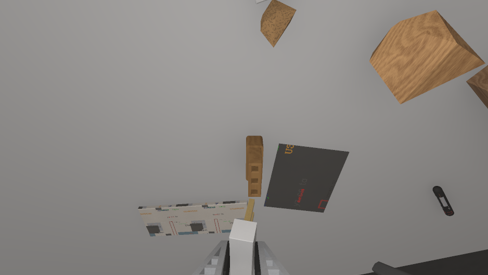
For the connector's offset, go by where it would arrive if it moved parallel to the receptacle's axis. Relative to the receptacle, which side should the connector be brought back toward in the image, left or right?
Right

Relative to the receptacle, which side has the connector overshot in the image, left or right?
Left

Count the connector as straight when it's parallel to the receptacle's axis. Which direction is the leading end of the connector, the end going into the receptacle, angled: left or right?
right

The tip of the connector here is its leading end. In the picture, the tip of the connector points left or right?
right

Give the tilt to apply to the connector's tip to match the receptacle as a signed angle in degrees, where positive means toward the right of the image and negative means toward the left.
-11°
